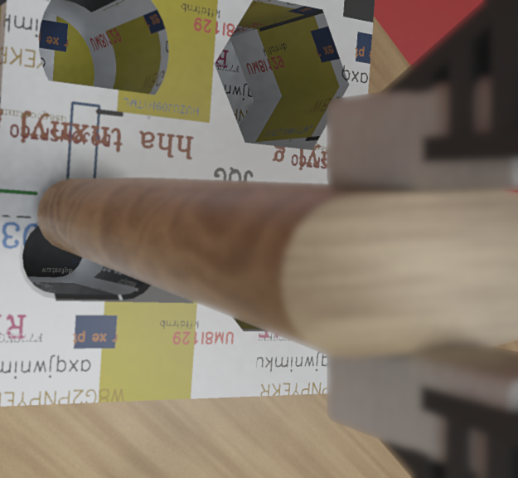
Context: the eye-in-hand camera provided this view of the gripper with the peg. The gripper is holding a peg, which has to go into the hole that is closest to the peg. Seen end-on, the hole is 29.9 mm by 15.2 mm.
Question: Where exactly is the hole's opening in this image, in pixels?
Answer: (92, 258)
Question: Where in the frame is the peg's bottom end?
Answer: (108, 213)
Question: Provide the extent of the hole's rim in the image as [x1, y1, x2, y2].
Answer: [24, 219, 155, 295]
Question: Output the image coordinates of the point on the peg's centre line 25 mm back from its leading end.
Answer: (151, 221)
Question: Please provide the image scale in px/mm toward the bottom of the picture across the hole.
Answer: 4.8
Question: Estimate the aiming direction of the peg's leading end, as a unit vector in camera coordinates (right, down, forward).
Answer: [-0.28, -0.08, 0.96]
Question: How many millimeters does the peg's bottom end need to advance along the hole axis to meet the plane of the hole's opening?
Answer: 7 mm
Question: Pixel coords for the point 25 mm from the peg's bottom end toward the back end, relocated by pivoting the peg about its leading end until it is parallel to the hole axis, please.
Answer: (170, 217)
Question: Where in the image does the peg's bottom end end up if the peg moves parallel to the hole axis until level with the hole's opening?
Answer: (93, 212)
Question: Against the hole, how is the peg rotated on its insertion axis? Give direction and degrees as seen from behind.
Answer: Anticlockwise 5°
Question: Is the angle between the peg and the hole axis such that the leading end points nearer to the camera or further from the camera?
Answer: Further
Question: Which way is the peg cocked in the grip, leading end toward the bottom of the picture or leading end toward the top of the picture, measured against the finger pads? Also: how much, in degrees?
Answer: 1° up
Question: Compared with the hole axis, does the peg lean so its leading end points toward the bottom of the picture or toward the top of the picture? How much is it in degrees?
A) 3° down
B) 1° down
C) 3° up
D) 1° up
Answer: C
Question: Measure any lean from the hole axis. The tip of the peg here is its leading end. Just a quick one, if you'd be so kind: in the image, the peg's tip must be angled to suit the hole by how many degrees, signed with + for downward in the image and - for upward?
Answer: +3°
